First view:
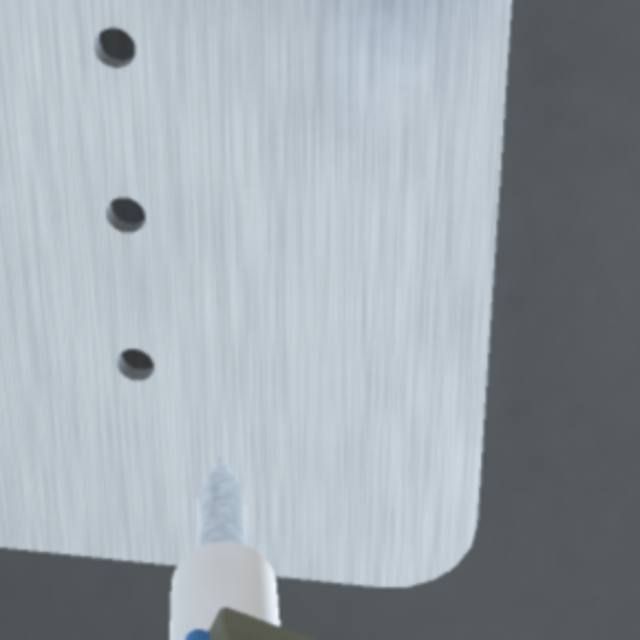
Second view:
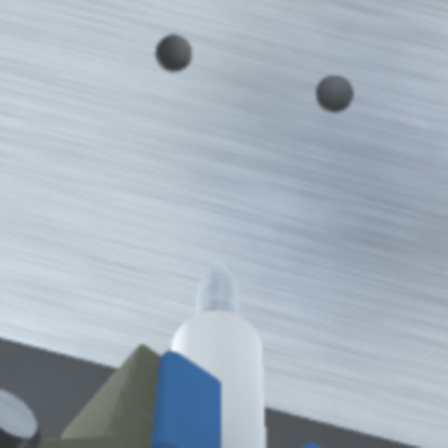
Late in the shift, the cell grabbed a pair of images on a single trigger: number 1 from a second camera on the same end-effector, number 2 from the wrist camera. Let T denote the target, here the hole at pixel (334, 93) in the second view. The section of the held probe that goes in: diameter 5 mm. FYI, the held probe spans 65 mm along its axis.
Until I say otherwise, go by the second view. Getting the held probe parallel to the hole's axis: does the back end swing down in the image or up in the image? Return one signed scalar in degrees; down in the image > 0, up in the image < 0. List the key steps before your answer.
Tip at (219, 262)
20 mm back along its center line: (217, 340)
If it were straight, that would be at (200, 303)
The difference has a component of 37.6 px down in the image
At about 8.58 px/mm, that's 37.6 / 8.58 = 4.4 mm
Its back end leans asin(4.4 / 20) = 13° that way, so its tip points up in the image
Final answer: -13
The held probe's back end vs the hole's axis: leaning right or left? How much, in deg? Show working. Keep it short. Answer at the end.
Tip at (219, 262)
20 mm back along its center line: (217, 340)
If it were straight, that would be at (200, 303)
The difference has a component of 16.1 px right
At about 8.84 px/mm, that's 16.1 / 8.84 = 1.8 mm
Its back end leans asin(1.8 / 20) = 5° that way, so its tip points left
Final answer: Right, 5 degrees
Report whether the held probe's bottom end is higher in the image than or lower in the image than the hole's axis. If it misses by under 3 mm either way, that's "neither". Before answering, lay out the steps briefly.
Tip at (219, 262), hole at (334, 93)
Gap along the axis ≈ 38.3 mm
Pushed straight in, it lands at (245, 205)
Its miss has a component of 113.0 px down in the image
Scale that way ≈ 6.51 px/mm
Offset = 113.0 / 6.51 = 17.4 mm
Final answer: Lower
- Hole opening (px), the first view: (125, 215)
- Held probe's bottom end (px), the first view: (220, 461)
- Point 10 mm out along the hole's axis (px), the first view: (107, 251)
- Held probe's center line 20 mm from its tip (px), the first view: (223, 572)
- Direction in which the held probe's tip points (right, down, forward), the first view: [-0.03, -0.26, 0.96]
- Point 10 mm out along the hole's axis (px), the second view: (333, 101)
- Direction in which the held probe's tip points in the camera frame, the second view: [0.00, -0.40, 0.91]
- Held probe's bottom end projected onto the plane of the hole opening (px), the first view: (268, 280)
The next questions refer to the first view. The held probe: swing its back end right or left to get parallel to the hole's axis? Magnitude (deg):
Left, 8 degrees
